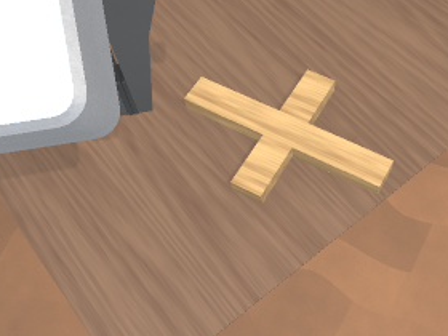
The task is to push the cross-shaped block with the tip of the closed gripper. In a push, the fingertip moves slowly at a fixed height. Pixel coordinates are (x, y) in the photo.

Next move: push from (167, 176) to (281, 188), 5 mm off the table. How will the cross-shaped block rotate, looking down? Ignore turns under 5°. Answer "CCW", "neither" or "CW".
CCW

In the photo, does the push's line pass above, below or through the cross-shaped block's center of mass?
Below it

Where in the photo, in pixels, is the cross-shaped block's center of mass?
(285, 133)

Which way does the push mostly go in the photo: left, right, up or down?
right
